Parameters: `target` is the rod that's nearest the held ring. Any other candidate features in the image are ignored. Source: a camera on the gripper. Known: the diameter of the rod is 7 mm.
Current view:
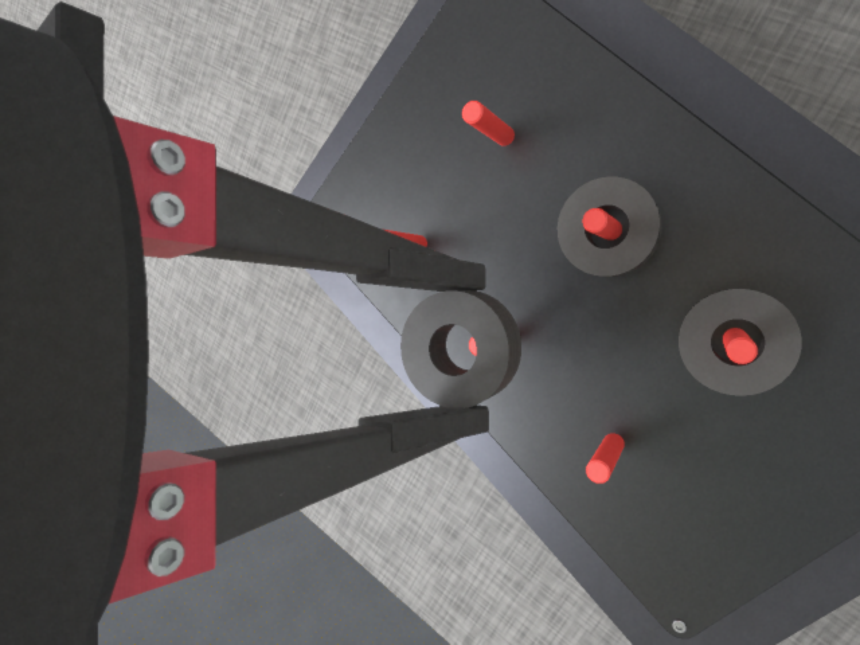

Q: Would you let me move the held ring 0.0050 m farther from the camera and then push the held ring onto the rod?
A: Yes. It's already straight, so go ahead.

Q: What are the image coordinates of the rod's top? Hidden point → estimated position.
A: (478, 345)

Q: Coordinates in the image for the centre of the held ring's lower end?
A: (468, 345)

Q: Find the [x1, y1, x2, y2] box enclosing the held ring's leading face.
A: [419, 290, 521, 400]

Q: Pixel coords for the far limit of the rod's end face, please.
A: (470, 347)

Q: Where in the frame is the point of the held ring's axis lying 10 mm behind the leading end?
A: (454, 349)

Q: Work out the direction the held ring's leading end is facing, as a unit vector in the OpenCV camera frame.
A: [0.45, -0.07, 0.89]

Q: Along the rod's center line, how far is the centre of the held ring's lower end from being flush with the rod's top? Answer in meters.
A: 0.0189 m

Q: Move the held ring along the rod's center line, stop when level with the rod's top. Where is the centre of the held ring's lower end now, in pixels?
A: (491, 339)
